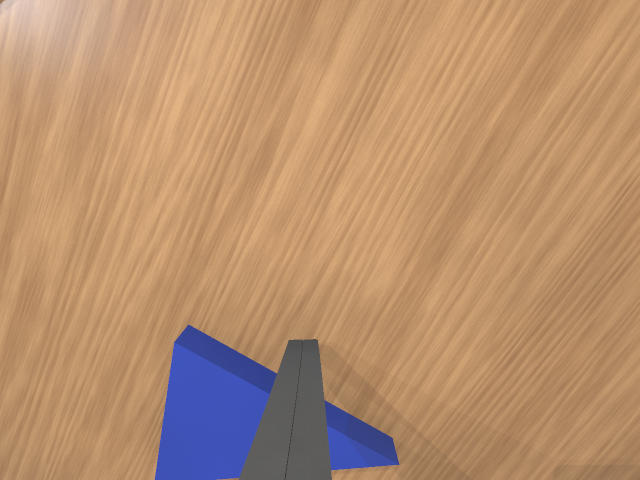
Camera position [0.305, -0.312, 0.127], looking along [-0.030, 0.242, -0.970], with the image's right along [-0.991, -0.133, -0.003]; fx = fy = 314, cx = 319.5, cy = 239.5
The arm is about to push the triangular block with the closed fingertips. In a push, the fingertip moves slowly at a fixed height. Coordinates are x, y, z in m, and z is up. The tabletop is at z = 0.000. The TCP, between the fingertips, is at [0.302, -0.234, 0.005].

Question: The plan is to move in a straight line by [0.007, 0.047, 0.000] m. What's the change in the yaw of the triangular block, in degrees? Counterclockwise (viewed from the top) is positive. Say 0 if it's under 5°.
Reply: -23

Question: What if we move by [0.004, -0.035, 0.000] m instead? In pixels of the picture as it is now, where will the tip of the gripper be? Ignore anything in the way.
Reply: [303, 267]
